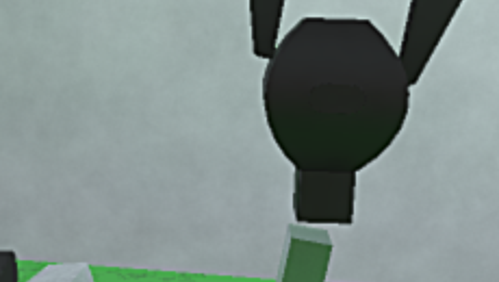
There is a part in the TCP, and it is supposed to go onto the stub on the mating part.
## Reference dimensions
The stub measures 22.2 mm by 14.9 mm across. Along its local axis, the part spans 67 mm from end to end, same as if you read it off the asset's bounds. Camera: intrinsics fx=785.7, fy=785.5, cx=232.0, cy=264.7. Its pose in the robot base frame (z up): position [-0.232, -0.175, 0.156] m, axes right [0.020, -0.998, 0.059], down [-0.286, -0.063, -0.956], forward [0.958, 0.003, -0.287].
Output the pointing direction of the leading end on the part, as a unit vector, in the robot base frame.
[0.00, -0.03, -1.00]
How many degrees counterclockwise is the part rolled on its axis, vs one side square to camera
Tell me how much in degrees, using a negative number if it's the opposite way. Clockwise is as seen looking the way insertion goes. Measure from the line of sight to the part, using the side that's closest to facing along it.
6
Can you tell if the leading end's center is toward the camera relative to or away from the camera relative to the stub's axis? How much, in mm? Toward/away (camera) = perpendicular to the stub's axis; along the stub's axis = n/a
Can't tell exactly from this view: probably between 12 mm toward and 3 mm away. I'd look again from closer, or from another side.
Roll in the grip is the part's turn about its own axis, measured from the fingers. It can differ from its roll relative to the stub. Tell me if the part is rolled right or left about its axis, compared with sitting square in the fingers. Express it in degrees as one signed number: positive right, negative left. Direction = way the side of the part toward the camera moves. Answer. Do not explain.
0
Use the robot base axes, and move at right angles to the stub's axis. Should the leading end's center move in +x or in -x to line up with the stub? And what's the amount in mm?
Can't tell exactly from this view: probably between 3 mm +x and 16 mm +x. I'd look again from closer, or from another side.
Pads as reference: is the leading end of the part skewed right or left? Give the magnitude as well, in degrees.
right, 9°
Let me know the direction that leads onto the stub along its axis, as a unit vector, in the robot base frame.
[0.00, 0.13, -0.99]
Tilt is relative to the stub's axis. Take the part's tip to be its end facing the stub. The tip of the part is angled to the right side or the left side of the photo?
It is angled to the right side.
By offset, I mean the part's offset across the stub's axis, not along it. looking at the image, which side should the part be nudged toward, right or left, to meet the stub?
left
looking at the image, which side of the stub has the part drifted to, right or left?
right
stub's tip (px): (309,233)
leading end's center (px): (321,215)
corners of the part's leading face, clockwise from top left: (292,206), (343,208), (352,224), (296,222)
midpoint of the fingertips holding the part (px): (333,71)
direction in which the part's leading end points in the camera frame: [-0.03, 0.96, 0.28]
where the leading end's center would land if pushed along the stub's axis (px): (316,238)
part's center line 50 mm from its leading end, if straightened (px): (353,73)
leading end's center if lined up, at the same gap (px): (314,211)
